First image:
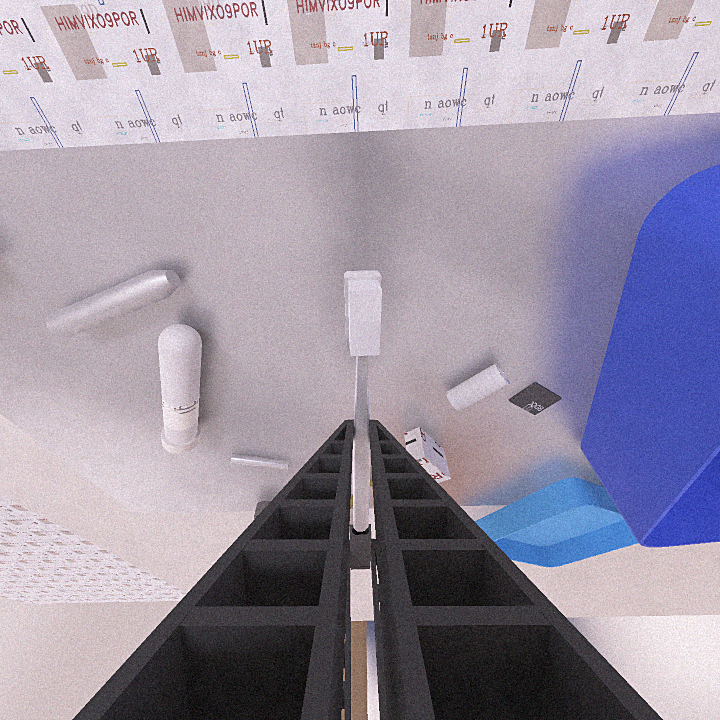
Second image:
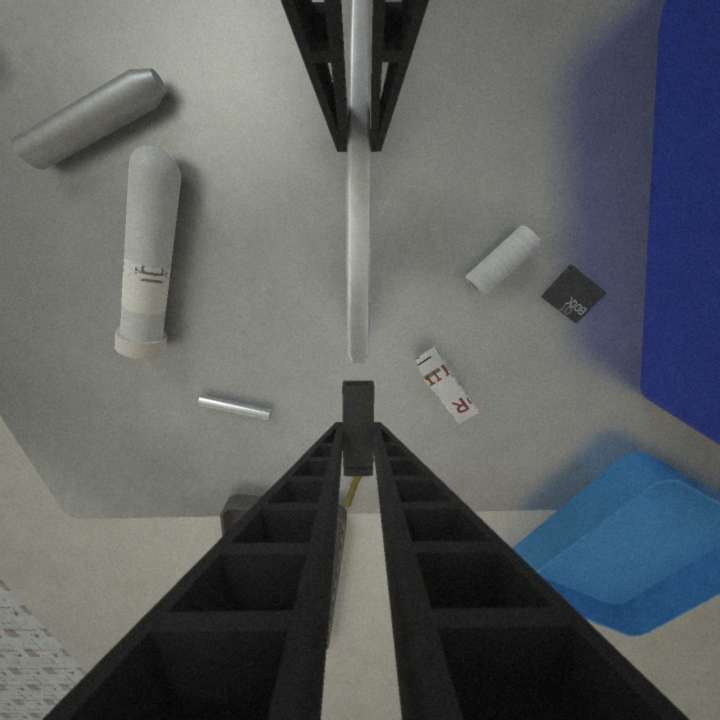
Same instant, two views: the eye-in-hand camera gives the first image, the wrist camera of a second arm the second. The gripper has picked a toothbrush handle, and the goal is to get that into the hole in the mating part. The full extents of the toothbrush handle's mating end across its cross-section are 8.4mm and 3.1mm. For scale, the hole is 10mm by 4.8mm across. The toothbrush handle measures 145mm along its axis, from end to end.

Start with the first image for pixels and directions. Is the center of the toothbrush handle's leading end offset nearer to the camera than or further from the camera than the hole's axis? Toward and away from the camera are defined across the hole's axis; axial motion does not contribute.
Nearer
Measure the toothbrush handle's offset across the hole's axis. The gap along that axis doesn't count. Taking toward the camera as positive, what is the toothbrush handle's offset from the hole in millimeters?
4.9 mm
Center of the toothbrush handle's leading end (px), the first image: (360, 529)
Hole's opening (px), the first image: (360, 530)
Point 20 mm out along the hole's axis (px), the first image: (360, 511)
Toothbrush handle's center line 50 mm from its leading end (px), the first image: (361, 472)
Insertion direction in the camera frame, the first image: [0.00, 0.84, 0.54]
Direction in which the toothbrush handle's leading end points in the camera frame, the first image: [0.00, 0.84, 0.54]
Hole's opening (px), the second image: (358, 383)
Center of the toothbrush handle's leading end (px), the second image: (358, 362)
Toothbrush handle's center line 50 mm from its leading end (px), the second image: (358, 219)
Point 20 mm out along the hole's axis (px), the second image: (358, 334)
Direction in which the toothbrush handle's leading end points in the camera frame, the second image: [0.00, 0.96, 0.27]
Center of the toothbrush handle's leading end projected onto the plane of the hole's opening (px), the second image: (358, 388)
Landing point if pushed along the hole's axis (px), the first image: (360, 539)
